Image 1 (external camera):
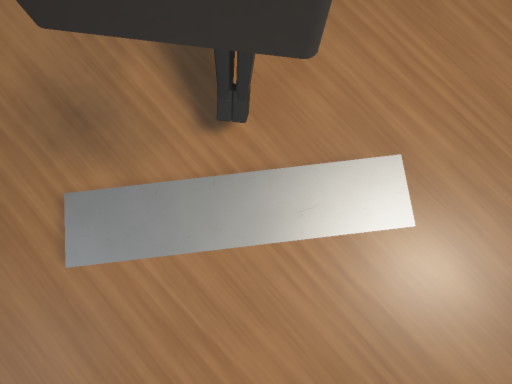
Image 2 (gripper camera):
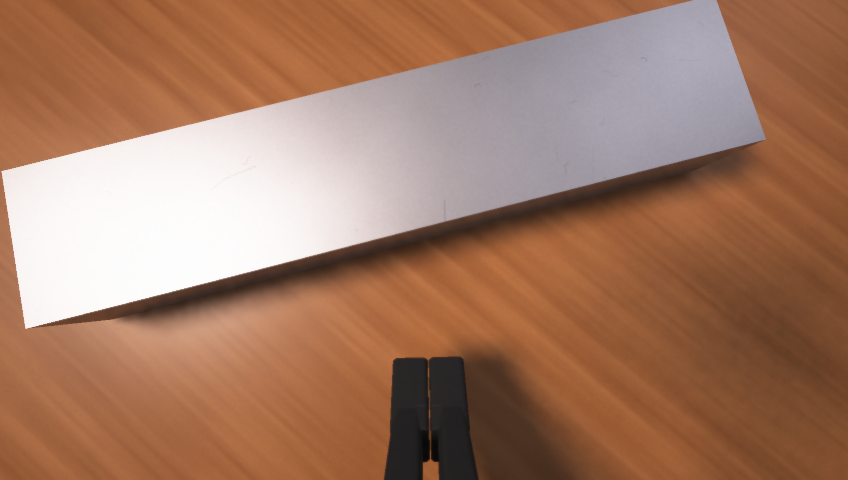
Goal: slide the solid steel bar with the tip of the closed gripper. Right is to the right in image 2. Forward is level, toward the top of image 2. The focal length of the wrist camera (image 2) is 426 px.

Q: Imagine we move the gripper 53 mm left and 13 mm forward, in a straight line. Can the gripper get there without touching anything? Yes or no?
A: Yes

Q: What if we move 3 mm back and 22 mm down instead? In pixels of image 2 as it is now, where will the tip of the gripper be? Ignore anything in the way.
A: (429, 370)
